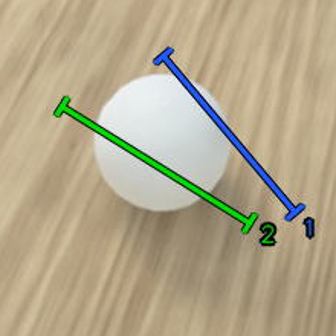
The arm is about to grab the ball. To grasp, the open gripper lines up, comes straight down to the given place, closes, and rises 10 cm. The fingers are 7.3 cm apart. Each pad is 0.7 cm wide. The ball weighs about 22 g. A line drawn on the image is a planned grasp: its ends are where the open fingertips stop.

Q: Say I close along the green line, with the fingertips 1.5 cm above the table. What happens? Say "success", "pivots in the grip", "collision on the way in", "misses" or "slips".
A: success
